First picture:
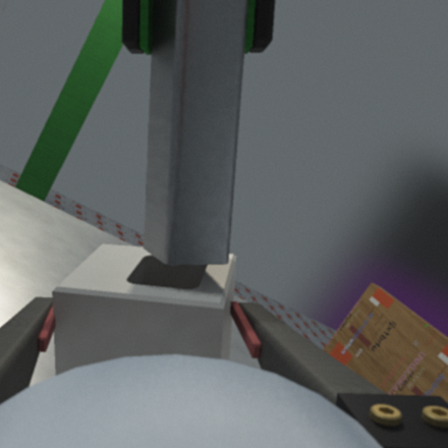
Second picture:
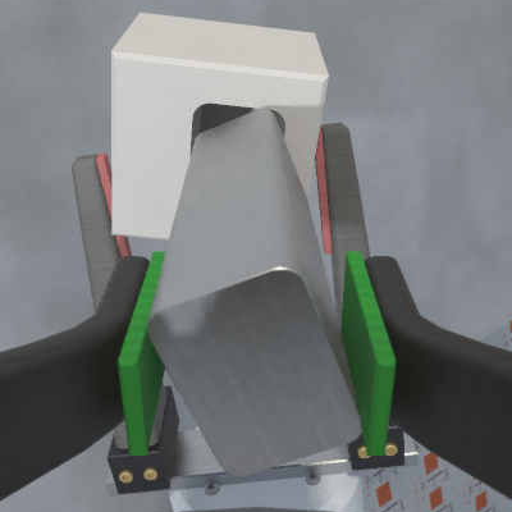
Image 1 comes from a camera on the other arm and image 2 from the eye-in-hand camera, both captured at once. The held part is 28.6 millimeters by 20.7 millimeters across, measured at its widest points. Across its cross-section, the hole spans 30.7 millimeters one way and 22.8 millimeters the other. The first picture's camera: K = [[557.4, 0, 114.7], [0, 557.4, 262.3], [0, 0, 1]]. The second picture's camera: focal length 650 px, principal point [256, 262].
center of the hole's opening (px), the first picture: [169, 270]
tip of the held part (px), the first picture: [183, 255]
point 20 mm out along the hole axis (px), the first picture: [170, 210]
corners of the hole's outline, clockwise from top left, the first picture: [145, 254], [209, 259], [197, 290], [123, 283]
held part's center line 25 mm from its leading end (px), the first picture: [188, 176]
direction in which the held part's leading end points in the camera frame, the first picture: [-0.03, 0.98, 0.22]
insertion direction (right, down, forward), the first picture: [0.00, 0.95, 0.32]
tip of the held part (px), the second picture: [252, 174]
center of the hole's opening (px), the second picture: [234, 165]
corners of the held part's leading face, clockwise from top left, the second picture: [190, 137], [270, 104], [311, 210], [236, 238]
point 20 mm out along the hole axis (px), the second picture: [232, 200]
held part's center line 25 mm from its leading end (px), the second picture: [253, 211]
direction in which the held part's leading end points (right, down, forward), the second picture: [-0.02, -0.43, 0.90]
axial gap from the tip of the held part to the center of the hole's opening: 5.4 mm
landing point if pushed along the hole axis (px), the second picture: [252, 165]
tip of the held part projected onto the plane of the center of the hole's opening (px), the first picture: [183, 271]
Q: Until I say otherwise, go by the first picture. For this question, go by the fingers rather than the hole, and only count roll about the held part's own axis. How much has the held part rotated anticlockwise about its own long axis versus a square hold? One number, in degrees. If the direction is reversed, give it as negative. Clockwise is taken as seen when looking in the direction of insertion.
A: +22
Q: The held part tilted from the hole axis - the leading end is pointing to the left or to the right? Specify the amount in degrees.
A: 1 degree left
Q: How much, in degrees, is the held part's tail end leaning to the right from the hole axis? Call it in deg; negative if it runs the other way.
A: +1
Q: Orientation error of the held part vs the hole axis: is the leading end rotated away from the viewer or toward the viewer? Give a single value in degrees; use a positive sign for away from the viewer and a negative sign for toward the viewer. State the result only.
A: -6
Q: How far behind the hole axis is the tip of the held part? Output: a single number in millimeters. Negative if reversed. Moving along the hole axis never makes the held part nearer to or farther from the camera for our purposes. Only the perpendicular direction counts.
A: -0.3
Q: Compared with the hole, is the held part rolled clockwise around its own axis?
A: no
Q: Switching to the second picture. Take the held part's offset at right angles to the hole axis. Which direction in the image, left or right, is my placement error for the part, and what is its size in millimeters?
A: Right, 4.5 mm
